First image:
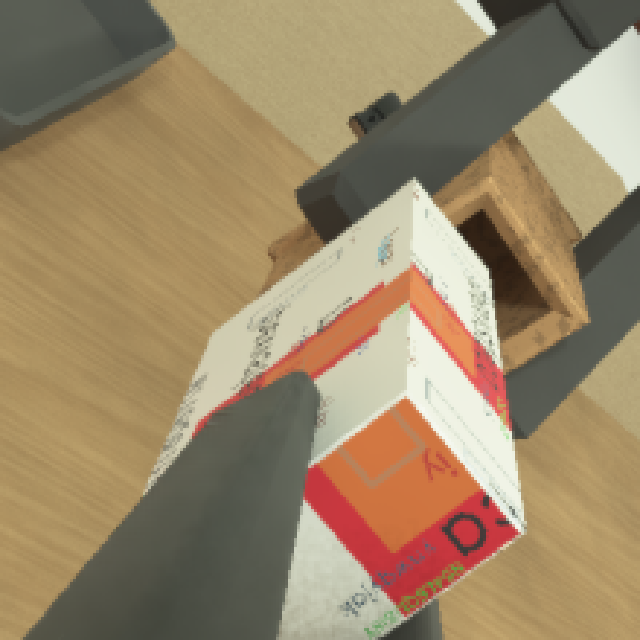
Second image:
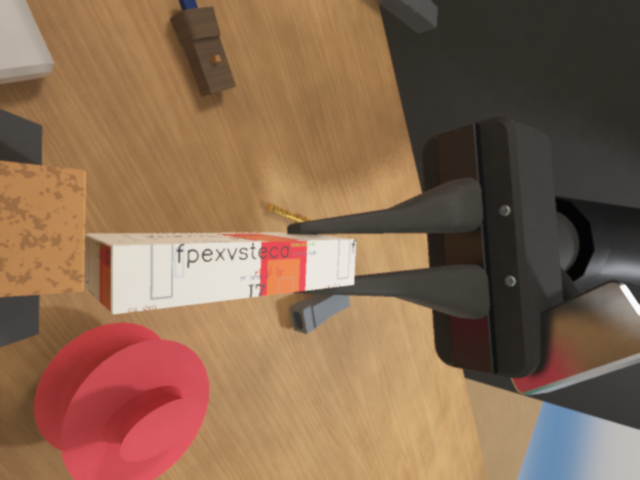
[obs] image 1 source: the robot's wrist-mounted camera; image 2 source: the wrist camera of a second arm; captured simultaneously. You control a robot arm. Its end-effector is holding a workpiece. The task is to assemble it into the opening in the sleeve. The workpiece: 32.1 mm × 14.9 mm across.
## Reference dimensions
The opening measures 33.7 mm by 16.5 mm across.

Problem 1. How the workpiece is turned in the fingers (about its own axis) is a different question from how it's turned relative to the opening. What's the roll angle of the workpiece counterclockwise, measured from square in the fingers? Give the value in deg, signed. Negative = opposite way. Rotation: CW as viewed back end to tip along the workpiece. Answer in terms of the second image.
9
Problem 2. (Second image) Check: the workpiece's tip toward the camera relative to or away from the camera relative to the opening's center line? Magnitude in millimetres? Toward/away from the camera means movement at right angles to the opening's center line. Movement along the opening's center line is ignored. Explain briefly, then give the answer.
The second image: tip at [95, 269], opening at [66, 230]
The first image: tip at [350, 300], opening at [410, 333]
Let g be the gap along the axis, d the offset away from the second image's camera, and s the offset downward in the second image
s ≈ 9.2 mm
In the second image it looks 6.2 mm out along the axis: 0.99 g - 0.16 d + 0.01 s = 6.2
In the first image it looks -8.0 mm across the axis (right is positive): -0.77 d - 0.64 s = -8.0
Solving: g = 6.6 mm, d = 2.7 mm
So: 2.7 mm away
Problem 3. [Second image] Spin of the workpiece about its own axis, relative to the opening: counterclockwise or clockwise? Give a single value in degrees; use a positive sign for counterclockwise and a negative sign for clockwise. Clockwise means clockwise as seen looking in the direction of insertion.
4
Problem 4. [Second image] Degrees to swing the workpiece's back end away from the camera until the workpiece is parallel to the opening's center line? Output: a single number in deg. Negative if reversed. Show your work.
Tip at [95, 269]
50 mm back along its center line: [269, 259]
If it were straight, that would be at [267, 263]
The difference has a component of 2.2 px toward the camera
At about 1.73 px/mm, that's 2.2 / 1.73 = 1.3 mm
Its back end leans asin(1.3 / 50) = 1° that way, so its tip points away from the camera
So: 1
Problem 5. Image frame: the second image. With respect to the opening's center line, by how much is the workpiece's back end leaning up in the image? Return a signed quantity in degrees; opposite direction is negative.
2
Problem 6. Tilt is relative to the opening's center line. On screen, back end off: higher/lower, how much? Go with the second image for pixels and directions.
Higher, 2°
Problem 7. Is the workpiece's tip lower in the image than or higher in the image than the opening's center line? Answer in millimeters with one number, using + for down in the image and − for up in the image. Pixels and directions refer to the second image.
9.2
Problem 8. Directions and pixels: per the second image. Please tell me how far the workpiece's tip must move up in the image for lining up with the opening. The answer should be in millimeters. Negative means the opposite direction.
9.2
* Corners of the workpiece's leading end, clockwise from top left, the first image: [213, 331], [414, 177], [488, 269], [287, 420]
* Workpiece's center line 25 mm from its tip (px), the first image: [339, 369]
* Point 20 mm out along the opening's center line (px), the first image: [402, 386]
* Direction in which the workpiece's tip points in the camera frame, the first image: [-0.02, -0.18, 0.98]
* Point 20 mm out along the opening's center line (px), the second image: [155, 232]
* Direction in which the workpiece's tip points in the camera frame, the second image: [-0.77, 0.02, -0.64]
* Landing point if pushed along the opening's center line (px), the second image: [63, 270]
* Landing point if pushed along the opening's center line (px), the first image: [354, 286]
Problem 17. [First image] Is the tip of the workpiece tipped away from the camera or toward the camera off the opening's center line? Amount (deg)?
0°
